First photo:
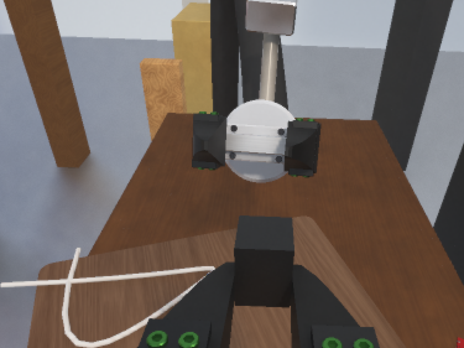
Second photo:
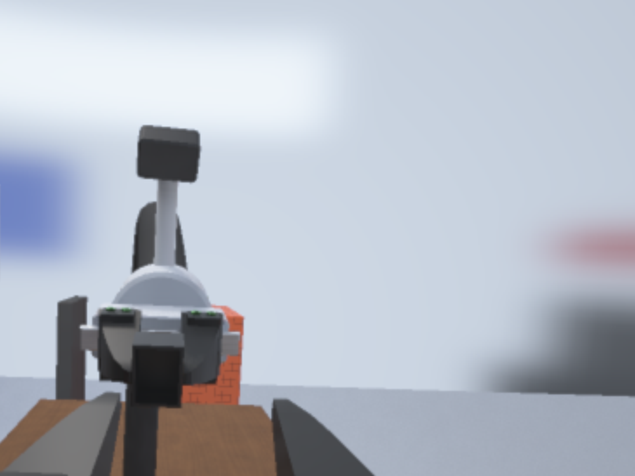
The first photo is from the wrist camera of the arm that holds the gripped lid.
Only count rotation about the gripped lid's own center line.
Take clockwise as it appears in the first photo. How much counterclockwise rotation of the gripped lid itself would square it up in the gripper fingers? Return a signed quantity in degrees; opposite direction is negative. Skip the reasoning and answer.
0.0
